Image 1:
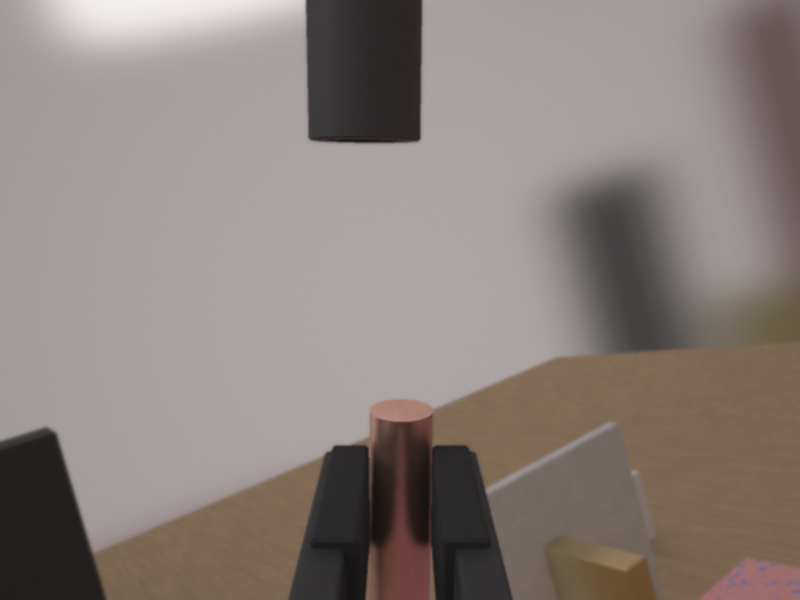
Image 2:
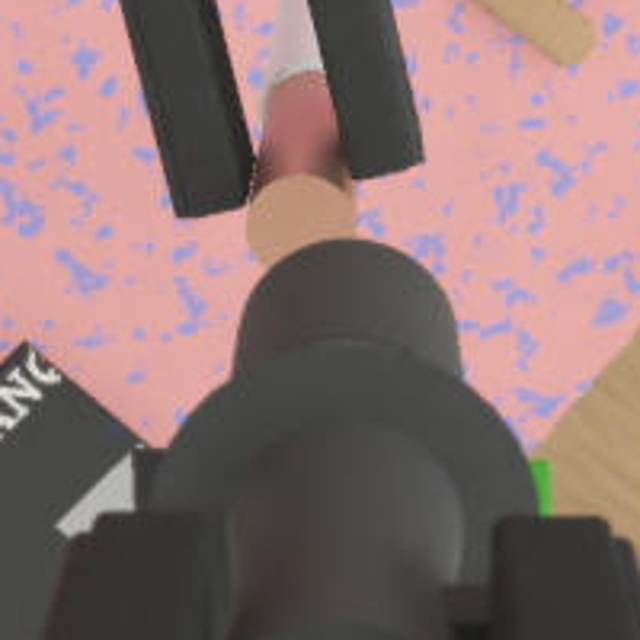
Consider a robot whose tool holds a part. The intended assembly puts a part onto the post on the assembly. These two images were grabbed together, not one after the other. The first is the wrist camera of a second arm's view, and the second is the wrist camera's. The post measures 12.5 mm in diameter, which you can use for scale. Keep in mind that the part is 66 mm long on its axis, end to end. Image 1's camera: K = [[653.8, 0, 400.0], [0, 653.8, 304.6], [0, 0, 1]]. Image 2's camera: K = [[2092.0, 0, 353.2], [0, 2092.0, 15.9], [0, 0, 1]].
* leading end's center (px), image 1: x=364, y=140
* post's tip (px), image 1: x=401, y=409
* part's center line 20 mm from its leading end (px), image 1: x=364, y=18
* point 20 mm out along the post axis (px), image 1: x=402, y=309
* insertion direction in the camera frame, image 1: [-0.01, 0.98, 0.20]
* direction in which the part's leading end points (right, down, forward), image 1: [-0.01, 0.98, 0.20]
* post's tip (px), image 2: x=301, y=228
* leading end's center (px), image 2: x=347, y=342
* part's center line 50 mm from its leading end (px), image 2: x=343, y=621
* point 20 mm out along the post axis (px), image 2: x=295, y=287
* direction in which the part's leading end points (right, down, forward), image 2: [0.00, -0.21, 0.98]
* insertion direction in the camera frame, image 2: [0.00, -0.21, 0.98]
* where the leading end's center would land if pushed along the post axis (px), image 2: x=350, y=179
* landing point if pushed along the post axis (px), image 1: x=365, y=417
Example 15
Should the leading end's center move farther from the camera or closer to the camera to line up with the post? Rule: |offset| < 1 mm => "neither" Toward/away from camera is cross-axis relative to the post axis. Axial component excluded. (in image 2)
farther
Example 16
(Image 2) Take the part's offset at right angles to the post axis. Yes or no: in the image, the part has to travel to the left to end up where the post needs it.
Yes
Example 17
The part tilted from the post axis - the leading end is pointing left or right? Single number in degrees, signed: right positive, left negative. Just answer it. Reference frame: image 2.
0
